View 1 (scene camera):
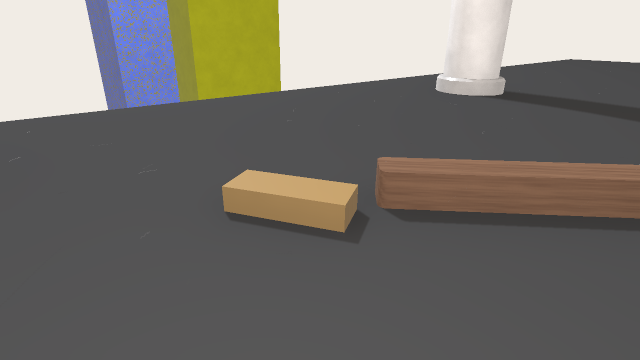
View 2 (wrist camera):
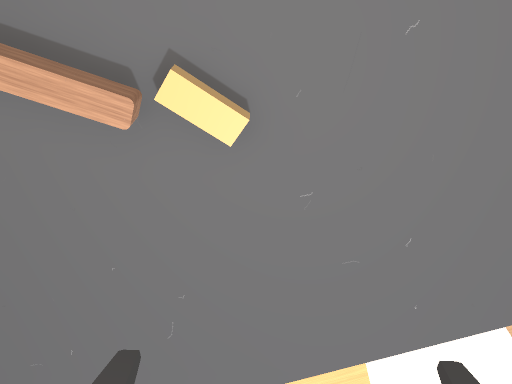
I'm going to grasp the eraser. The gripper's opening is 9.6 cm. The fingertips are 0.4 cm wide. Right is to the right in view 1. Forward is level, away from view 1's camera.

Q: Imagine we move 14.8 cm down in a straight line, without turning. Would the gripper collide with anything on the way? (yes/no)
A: no
